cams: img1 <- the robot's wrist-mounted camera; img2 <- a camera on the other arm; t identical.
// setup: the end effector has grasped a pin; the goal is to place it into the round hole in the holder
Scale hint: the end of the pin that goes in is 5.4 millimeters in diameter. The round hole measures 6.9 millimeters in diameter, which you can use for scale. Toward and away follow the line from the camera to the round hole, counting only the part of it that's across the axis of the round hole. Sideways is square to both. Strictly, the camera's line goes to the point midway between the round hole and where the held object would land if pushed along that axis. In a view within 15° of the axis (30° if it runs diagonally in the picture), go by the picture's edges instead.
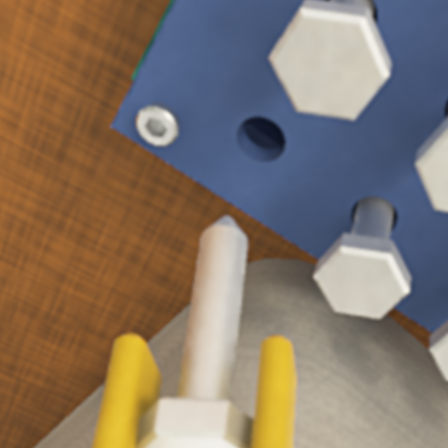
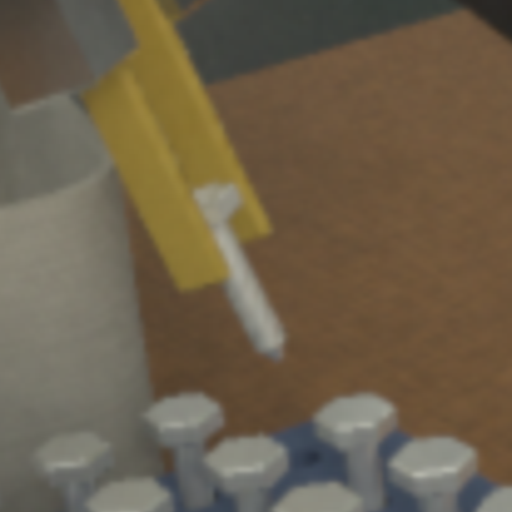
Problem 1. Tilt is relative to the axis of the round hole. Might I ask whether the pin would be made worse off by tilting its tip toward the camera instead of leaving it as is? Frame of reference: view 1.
Yes

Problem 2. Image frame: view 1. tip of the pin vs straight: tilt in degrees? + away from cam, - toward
-11.2°

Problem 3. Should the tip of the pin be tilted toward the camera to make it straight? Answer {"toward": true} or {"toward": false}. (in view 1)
{"toward": false}

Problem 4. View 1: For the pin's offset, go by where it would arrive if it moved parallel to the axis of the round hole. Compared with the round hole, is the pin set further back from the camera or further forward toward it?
Further back

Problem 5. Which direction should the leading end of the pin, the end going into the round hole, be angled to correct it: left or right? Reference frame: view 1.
right

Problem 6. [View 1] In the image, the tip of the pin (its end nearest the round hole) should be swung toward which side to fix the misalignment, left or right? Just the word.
right

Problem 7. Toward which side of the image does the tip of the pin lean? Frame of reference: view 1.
Left
